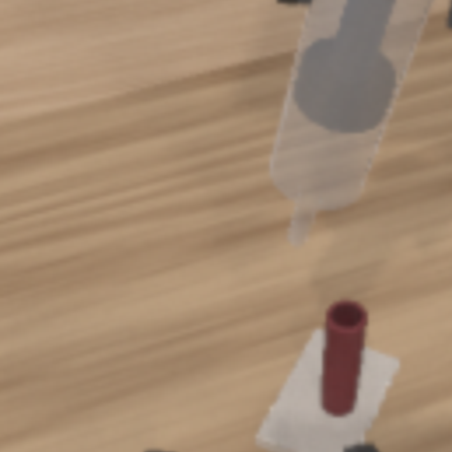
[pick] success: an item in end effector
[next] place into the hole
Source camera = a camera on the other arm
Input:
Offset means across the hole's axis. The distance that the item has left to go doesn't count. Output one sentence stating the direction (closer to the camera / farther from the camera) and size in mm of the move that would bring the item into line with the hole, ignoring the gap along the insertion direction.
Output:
Move it 4.7 mm farther from the camera.

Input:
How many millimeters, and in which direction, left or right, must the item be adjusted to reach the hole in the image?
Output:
11.2 mm, right

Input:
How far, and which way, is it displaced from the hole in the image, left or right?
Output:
11.2 mm left

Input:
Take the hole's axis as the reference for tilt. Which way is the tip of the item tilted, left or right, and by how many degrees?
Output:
Left, 11 degrees

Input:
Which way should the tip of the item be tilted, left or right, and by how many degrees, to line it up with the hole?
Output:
Right, 11 degrees
